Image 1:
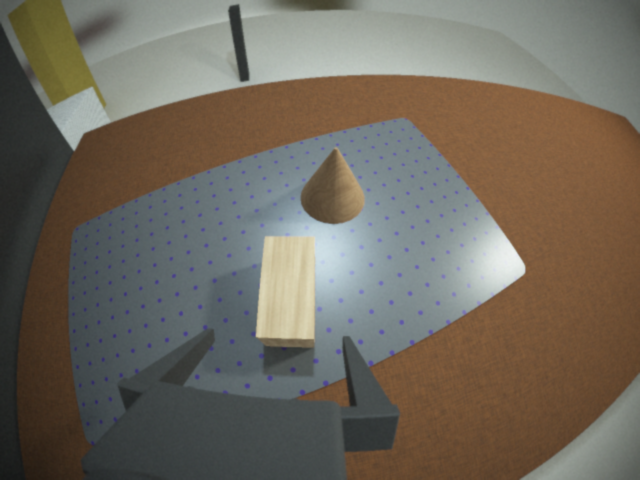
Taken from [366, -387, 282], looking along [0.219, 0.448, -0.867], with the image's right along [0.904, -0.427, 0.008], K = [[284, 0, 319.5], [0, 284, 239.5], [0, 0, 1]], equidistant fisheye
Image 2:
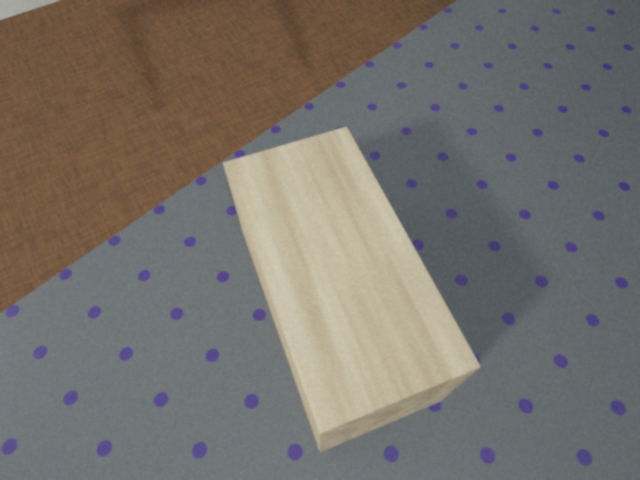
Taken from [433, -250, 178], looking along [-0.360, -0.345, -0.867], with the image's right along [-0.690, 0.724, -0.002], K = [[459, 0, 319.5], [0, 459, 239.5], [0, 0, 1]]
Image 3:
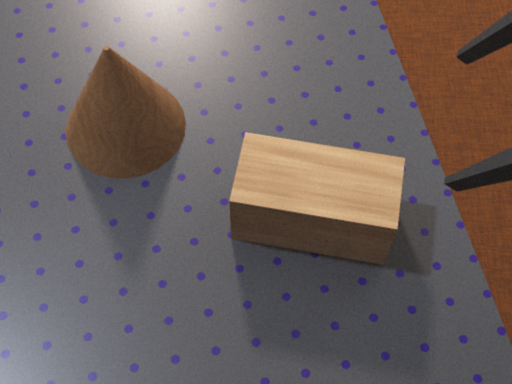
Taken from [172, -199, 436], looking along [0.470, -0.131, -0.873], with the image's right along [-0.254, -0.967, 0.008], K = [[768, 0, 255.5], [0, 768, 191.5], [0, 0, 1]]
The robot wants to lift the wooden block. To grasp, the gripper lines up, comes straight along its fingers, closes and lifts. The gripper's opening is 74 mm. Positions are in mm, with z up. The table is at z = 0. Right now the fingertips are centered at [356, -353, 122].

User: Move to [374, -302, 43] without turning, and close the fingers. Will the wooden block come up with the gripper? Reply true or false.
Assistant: true

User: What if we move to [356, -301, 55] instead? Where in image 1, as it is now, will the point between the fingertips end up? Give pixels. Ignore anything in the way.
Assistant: [264, 298]

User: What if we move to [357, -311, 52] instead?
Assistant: [269, 309]
